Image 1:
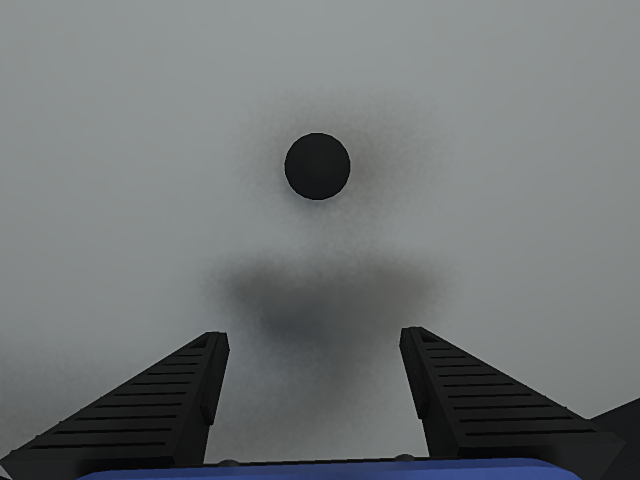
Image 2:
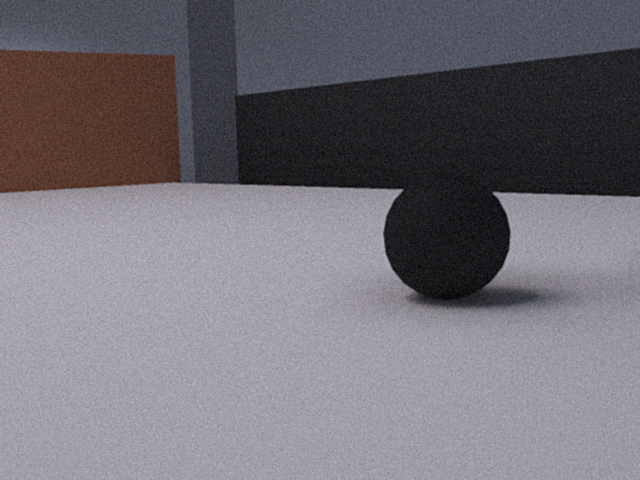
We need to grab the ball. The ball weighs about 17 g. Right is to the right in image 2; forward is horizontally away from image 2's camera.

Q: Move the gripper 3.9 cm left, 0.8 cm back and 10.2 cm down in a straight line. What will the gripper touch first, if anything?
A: Nothing
